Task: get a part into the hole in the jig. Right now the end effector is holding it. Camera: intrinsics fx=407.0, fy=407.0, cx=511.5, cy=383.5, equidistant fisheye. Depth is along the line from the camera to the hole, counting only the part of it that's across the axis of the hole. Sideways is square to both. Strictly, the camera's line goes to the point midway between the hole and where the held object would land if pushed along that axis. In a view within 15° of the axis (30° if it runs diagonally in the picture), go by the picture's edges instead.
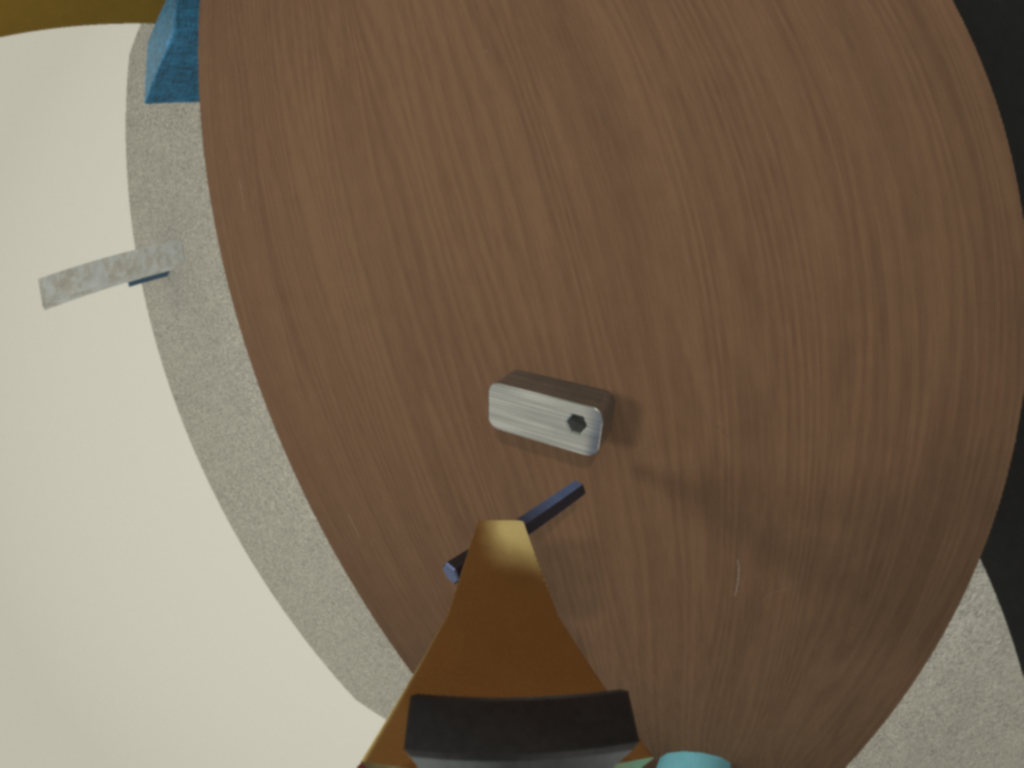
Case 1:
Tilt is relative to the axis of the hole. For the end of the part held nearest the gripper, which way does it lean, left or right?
left
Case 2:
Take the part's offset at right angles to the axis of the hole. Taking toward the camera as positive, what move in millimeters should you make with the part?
18.2 mm
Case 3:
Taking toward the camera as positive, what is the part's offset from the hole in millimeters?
-18.2 mm
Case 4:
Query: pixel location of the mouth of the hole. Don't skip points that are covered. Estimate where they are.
(576, 424)
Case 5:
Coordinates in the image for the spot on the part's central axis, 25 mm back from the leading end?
(540, 515)
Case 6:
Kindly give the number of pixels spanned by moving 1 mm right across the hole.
2.4
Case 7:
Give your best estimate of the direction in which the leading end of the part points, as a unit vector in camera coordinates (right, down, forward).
[0.67, -0.21, 0.71]
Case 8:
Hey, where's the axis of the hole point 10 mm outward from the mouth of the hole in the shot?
(567, 435)
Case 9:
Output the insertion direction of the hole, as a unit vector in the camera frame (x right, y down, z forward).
[0.48, -0.34, 0.81]
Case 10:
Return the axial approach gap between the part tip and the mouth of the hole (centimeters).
1.07
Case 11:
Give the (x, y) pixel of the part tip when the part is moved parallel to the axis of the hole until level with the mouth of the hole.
(587, 475)
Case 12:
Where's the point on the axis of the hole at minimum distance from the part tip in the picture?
(566, 436)
